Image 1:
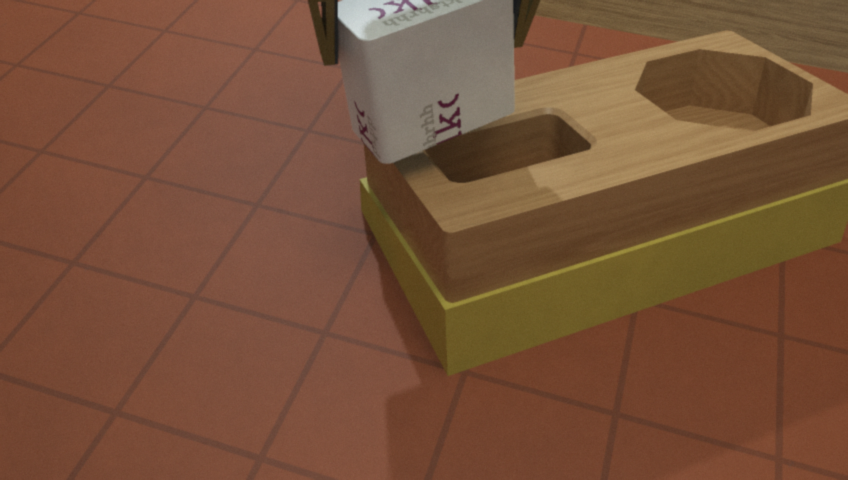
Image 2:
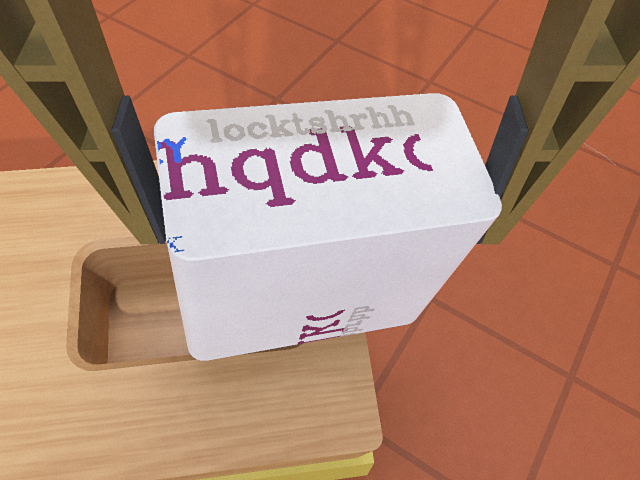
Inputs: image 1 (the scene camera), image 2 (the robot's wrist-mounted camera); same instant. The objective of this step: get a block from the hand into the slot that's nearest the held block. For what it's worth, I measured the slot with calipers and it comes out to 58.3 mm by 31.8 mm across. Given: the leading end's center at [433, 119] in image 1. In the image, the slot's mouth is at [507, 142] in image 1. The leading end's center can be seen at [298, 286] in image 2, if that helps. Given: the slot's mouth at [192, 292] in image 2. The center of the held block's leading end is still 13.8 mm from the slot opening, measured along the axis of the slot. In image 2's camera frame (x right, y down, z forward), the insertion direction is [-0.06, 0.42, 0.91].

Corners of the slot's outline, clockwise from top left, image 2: [80, 247], [295, 228], [309, 339], [73, 365]
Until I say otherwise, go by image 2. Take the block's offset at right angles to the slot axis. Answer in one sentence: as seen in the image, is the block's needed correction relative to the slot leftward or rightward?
Its needed correction is leftward.
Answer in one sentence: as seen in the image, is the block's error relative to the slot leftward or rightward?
Its error is rightward.
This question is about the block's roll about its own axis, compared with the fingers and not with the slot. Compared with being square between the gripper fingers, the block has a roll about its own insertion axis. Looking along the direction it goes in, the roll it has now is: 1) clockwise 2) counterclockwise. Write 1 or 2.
2
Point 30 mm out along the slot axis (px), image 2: [171, 245]
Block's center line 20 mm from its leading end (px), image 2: [309, 246]
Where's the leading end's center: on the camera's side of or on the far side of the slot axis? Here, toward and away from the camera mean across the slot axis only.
Camera's side
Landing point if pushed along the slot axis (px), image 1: [434, 151]
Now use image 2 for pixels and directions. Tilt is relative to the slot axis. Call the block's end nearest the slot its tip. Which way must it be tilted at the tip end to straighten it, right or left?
right
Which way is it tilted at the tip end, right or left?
left
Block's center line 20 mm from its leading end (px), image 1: [428, 71]
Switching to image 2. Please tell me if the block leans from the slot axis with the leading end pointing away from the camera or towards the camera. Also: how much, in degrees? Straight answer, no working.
4 degrees towards
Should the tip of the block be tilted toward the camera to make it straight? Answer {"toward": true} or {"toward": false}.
{"toward": false}
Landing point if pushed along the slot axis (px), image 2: [297, 304]
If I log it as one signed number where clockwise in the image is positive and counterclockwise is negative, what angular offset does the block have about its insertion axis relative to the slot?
-6°
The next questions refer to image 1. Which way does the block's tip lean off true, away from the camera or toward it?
Away
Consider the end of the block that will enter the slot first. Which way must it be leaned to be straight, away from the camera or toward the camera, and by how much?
Toward the camera, 6°
